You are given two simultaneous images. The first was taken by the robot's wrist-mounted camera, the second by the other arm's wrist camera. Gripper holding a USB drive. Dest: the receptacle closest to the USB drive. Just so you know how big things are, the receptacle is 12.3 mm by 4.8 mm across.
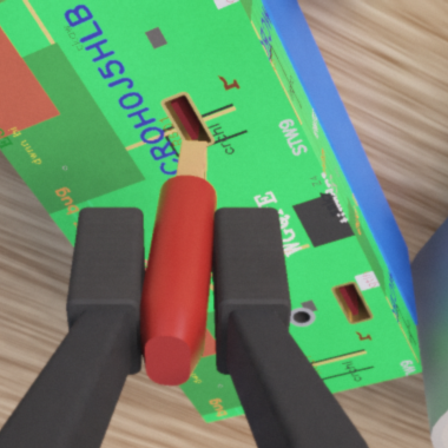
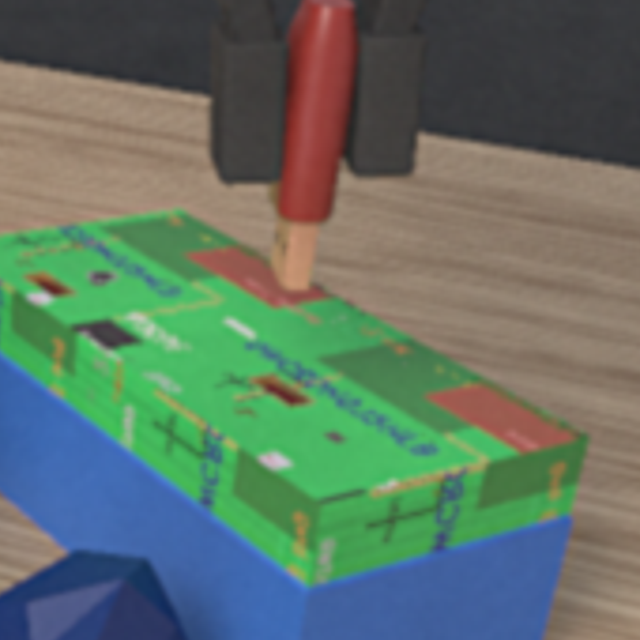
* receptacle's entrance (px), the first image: (188, 122)
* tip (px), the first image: (194, 168)
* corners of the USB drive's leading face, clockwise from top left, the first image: (181, 139), (207, 140), (206, 195), (181, 194)
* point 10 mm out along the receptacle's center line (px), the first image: (183, 151)
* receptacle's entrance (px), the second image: (281, 390)
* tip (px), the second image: (289, 277)
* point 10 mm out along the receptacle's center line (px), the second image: (288, 339)
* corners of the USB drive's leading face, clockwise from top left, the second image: (270, 264), (295, 264), (309, 291), (282, 290)
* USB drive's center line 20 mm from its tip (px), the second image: (306, 161)
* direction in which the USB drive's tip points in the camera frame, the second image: [-0.06, 0.84, 0.54]
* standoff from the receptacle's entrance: 24.1 mm
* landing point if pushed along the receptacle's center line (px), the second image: (270, 406)
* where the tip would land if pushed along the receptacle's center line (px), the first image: (203, 94)
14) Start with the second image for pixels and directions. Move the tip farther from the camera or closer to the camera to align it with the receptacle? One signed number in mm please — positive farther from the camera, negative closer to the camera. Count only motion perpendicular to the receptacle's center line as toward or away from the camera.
7.3
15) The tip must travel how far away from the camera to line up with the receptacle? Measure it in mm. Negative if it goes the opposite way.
7.3
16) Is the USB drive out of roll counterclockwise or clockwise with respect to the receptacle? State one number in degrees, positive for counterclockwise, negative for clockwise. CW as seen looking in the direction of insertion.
-27
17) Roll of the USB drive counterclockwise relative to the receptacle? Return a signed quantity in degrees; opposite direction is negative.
-27
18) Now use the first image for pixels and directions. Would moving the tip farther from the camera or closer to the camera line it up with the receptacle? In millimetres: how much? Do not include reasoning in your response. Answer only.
7.0 mm farther
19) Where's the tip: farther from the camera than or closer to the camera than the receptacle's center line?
closer
